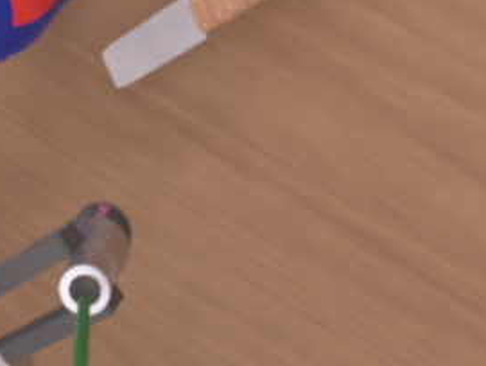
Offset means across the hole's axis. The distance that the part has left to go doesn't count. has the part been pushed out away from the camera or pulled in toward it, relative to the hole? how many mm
pushed out away from the camera, 4.1 mm
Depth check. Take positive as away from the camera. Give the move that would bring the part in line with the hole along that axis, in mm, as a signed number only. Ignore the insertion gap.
-4.1
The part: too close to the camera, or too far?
Too far
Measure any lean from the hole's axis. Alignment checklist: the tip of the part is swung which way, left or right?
left
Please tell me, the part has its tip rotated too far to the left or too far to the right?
Too far to the left.
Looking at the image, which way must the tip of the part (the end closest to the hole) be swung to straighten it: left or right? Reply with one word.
right
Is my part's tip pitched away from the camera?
Yes.
